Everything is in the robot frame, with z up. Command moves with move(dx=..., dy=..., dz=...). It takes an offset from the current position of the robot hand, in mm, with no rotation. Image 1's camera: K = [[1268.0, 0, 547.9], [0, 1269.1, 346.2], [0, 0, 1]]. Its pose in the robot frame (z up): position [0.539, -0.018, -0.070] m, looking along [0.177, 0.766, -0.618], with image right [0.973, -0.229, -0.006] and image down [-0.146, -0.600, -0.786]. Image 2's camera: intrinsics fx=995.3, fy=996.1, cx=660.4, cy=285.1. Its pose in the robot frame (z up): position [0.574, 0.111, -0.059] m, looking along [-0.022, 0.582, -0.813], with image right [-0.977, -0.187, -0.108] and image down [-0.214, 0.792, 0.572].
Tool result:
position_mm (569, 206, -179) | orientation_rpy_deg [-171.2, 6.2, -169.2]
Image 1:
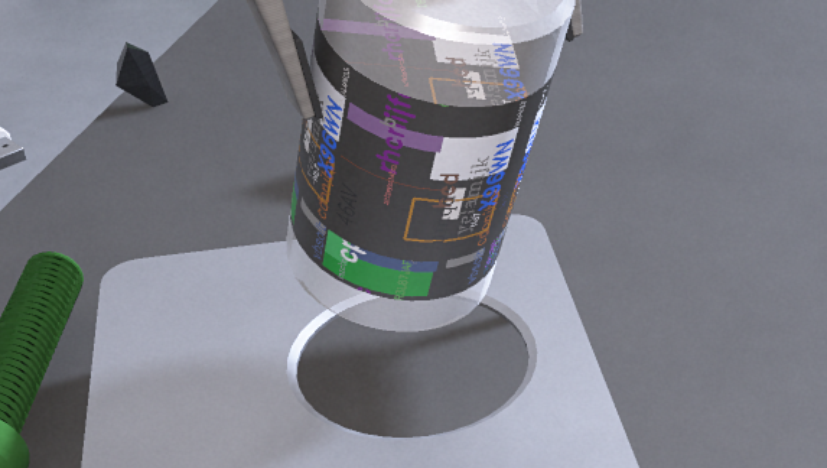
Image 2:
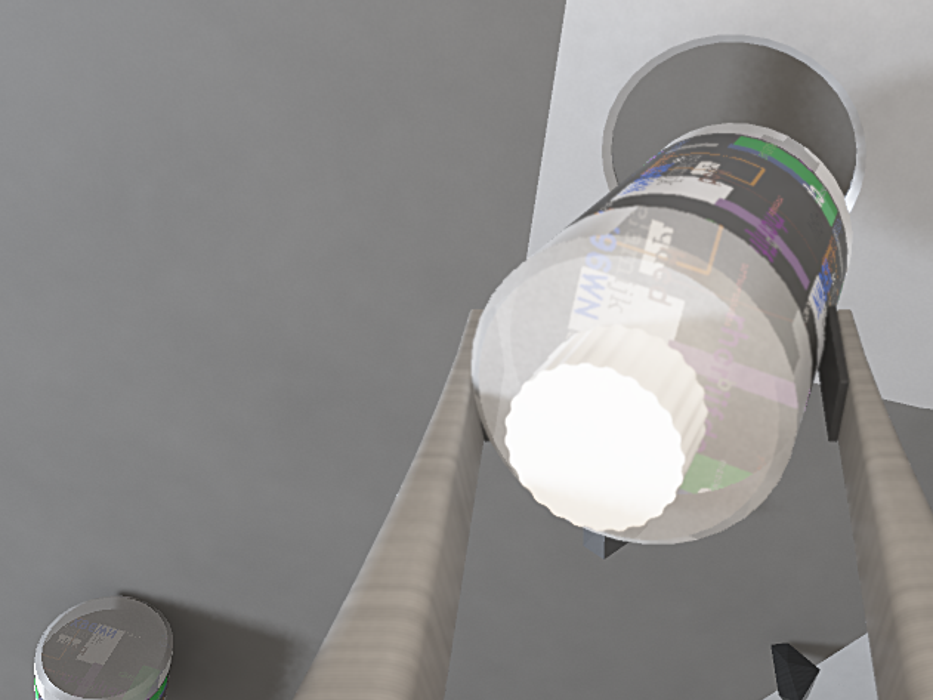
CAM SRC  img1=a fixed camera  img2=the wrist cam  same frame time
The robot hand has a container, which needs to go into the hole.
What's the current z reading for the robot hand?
-179 mm

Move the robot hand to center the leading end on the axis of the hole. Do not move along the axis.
move(dx=3, dy=-2, dz=0)

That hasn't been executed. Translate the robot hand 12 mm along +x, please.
move(dx=12, dy=0, dz=0)
